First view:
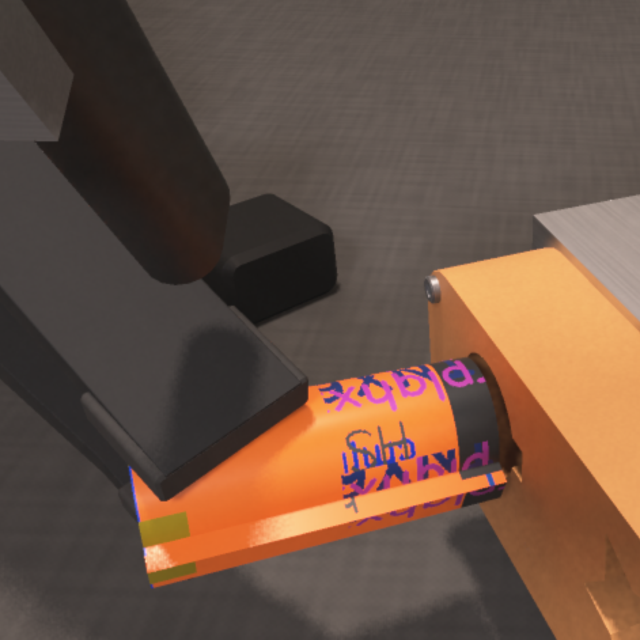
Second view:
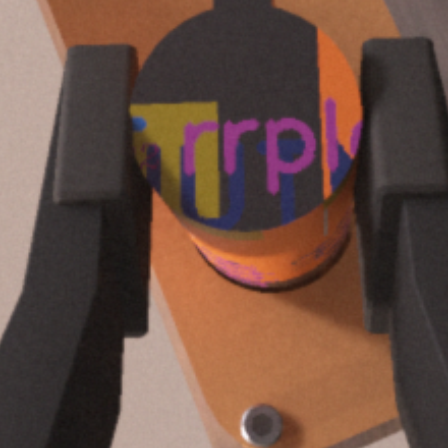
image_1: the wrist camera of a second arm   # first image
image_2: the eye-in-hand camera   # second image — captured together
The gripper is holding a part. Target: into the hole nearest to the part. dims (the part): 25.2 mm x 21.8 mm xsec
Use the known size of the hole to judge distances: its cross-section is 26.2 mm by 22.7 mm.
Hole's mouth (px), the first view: (487, 415)
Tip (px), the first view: (475, 418)
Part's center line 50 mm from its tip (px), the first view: (171, 485)
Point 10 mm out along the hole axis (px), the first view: (433, 429)
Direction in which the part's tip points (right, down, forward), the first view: [0.90, -0.16, 0.39]
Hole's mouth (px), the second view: (271, 206)
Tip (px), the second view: (269, 203)
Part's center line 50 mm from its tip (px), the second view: (247, 126)
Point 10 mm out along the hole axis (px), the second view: (271, 192)
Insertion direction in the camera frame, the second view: [0.04, 0.32, 0.95]
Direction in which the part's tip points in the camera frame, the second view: [0.08, 0.29, 0.95]
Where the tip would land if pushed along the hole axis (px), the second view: (269, 206)
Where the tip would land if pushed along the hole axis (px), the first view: (487, 414)

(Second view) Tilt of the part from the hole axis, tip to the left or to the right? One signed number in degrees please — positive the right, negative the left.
2

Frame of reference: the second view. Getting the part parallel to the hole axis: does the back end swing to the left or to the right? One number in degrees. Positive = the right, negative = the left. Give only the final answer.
2

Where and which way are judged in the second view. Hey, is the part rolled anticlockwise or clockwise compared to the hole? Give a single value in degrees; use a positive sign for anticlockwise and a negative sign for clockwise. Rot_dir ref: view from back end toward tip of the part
-22

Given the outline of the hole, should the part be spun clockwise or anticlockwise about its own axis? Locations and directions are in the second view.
Anticlockwise

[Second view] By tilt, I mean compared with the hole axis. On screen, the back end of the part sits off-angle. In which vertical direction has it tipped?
Down

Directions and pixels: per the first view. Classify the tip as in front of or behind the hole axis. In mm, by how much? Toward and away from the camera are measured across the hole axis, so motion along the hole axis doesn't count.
0 mm
